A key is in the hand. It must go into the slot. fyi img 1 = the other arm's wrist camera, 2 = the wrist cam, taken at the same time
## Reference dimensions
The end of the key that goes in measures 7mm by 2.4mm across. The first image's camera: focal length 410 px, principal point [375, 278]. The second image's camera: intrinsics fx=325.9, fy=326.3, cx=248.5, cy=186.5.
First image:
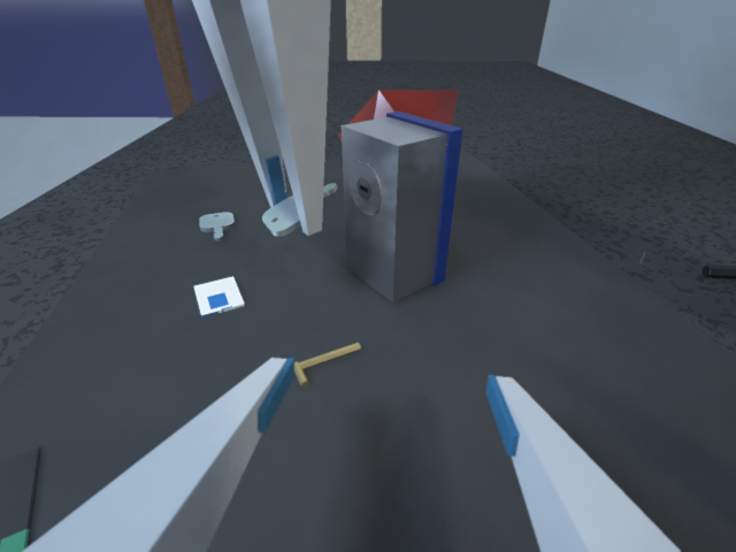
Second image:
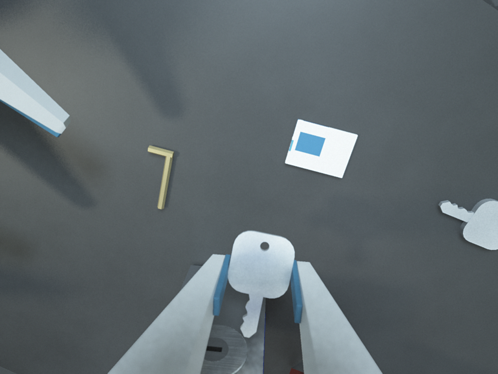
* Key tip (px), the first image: [336, 185]
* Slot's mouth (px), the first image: [364, 189]
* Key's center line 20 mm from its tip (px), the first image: [306, 203]
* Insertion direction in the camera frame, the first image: [0.78, -0.34, 0.52]
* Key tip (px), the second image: [246, 335]
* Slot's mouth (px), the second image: [213, 349]
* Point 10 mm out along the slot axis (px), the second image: [214, 331]
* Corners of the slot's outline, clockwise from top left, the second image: [206, 345], [222, 347], [221, 352], [204, 350]
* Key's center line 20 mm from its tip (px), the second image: [255, 289]
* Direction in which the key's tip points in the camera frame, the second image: [-0.20, 0.98, -0.01]
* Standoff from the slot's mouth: 8.9 mm
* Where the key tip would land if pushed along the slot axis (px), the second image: [245, 351]
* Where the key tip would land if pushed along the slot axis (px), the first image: [349, 181]
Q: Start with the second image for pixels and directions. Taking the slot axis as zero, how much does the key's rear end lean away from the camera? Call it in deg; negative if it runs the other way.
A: 20
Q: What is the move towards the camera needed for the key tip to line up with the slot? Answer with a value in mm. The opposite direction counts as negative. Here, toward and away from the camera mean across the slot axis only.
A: -1.2
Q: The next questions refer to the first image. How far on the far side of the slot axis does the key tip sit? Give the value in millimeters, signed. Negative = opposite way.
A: 12.8
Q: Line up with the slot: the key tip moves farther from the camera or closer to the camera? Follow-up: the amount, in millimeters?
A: 12.8 mm closer
